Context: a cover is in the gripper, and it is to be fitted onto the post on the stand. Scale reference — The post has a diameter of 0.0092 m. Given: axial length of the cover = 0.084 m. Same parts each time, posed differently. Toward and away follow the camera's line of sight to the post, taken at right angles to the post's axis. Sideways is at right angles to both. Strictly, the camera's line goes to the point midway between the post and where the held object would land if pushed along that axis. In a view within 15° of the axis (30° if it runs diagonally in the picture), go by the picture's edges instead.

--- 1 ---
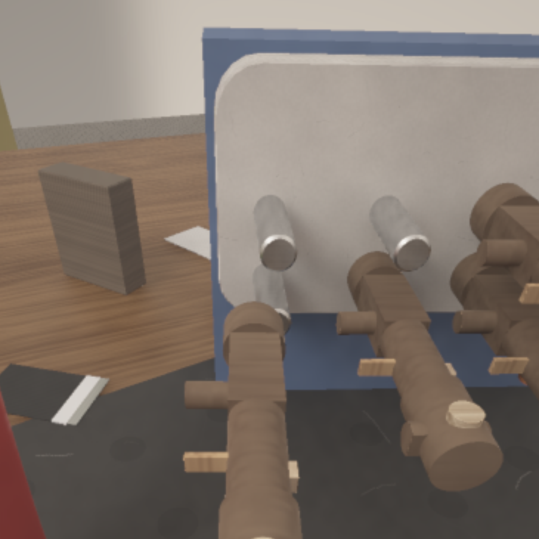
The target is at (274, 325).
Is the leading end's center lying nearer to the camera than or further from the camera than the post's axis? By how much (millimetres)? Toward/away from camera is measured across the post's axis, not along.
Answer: 1.7 mm nearer
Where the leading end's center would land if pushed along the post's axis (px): (252, 322)

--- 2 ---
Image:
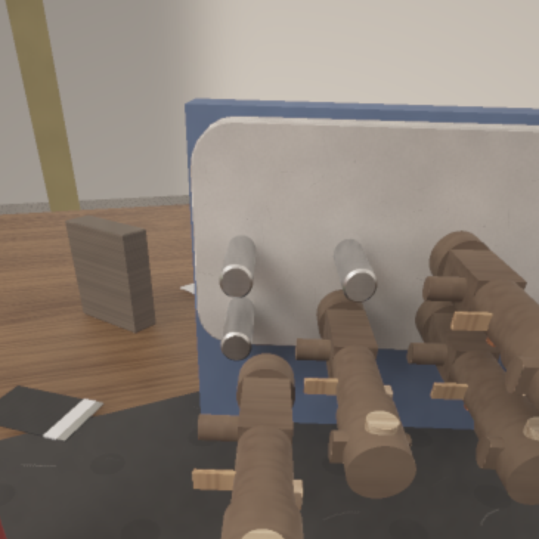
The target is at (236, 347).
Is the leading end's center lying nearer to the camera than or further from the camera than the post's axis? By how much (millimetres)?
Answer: 4.5 mm further
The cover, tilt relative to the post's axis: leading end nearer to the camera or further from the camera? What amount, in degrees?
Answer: 5 deg further
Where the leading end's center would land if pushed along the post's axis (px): (266, 364)

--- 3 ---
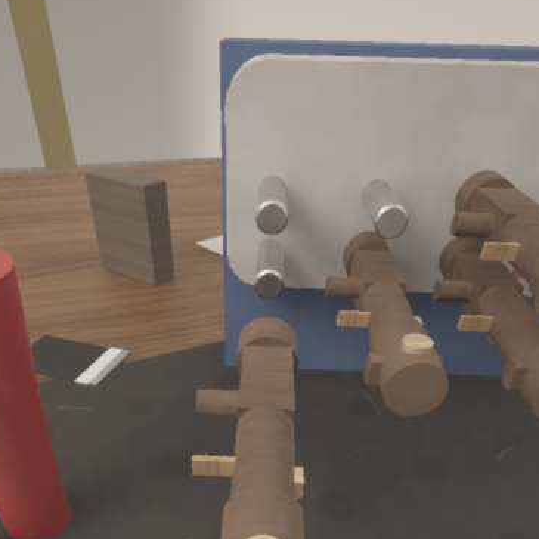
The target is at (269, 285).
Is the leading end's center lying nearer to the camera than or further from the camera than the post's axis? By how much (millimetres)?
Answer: 4.8 mm further
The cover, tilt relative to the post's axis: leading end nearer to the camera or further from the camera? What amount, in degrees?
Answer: 0 deg
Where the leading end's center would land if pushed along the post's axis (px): (268, 300)

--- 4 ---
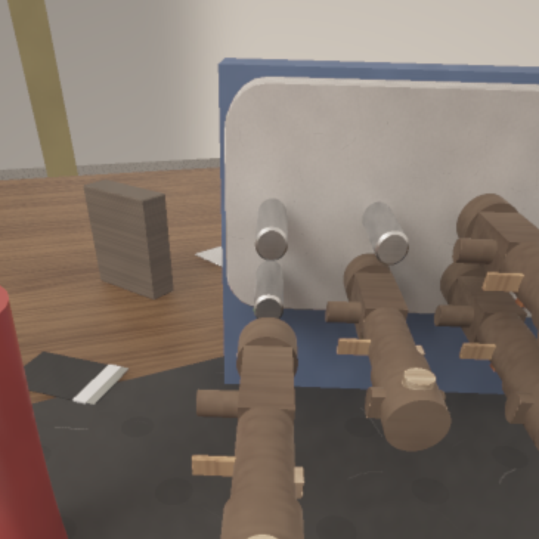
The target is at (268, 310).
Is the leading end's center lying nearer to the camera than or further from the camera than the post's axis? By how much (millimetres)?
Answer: 0.0 mm
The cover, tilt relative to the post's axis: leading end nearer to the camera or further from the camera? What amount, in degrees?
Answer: 0 deg
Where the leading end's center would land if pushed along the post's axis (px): (268, 310)

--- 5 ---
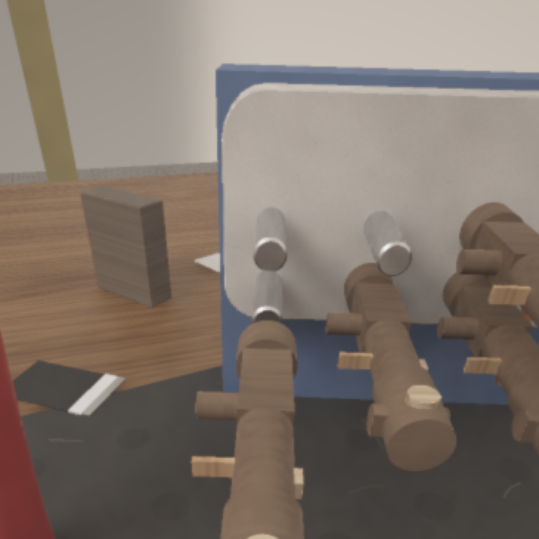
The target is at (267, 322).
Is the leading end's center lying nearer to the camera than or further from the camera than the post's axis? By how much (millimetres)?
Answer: 0.2 mm further
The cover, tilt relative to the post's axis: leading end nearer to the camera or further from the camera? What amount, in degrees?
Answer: 0 deg
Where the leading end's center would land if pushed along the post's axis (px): (267, 322)

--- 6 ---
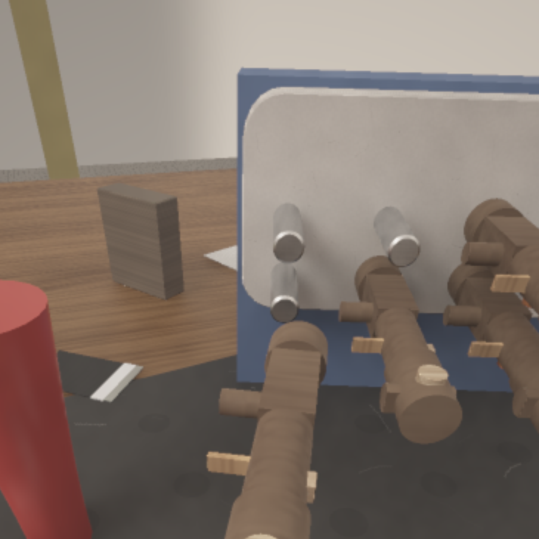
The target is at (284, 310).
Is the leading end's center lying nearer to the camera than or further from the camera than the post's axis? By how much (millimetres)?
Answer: 1.9 mm nearer
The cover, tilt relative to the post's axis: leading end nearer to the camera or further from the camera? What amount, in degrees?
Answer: 1 deg further
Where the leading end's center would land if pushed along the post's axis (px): (295, 304)

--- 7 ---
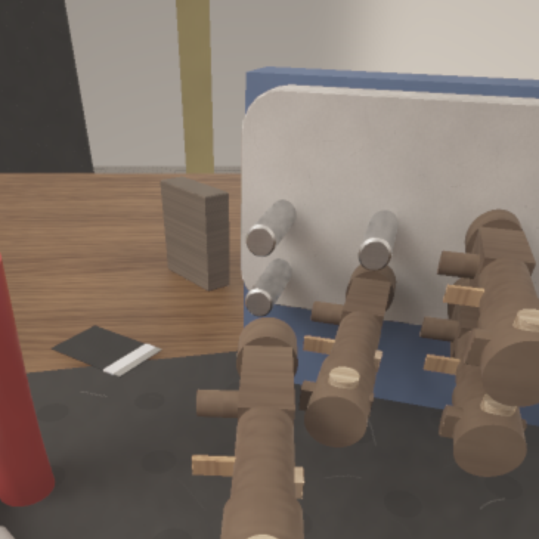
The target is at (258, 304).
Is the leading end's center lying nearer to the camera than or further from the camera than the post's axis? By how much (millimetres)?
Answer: 6.7 mm nearer
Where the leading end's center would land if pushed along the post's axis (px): (290, 301)

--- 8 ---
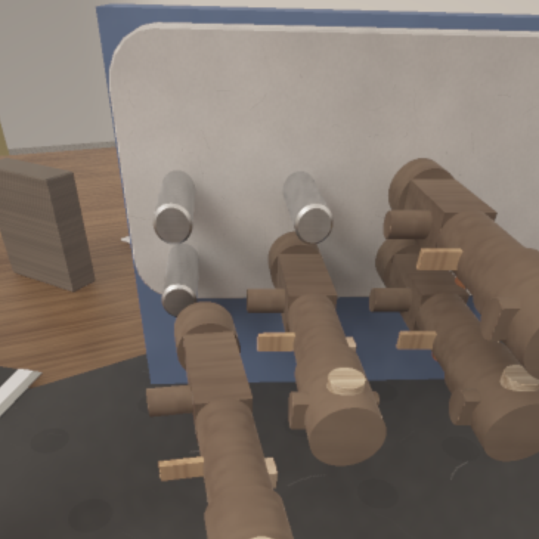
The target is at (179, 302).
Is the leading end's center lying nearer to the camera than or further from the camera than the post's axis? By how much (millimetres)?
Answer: 4.8 mm further
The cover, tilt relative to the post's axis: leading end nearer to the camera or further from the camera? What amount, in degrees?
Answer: 1 deg nearer
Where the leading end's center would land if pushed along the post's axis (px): (204, 322)
